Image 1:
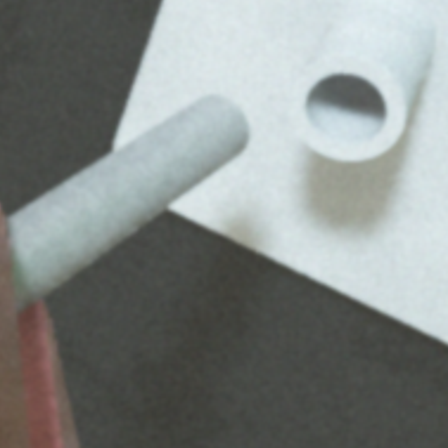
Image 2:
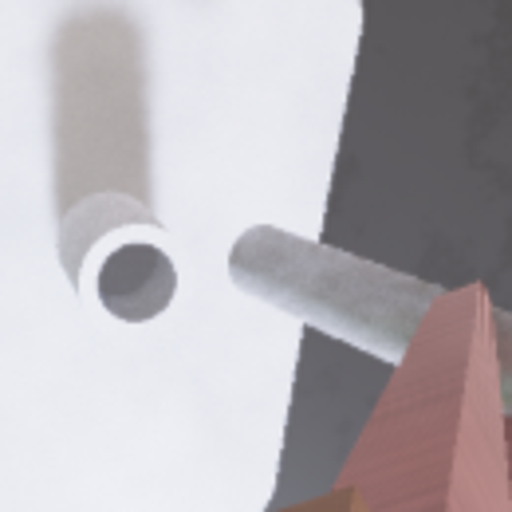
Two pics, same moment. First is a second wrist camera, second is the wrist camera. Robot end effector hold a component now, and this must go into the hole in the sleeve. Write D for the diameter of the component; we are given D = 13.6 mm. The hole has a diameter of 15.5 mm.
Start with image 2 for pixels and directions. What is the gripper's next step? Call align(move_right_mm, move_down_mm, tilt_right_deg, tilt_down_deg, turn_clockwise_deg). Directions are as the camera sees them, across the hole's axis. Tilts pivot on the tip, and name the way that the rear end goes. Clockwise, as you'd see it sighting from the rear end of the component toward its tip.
align(-21.0, 4.0, -15, -1, 0)
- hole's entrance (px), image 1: (345, 109)
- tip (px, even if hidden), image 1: (222, 124)
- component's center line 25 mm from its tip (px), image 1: (147, 175)
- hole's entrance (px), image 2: (137, 282)
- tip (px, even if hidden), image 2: (256, 259)
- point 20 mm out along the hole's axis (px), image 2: (159, 311)
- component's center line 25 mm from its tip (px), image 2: (333, 290)
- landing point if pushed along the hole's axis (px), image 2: (243, 248)
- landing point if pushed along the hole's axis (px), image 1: (236, 104)
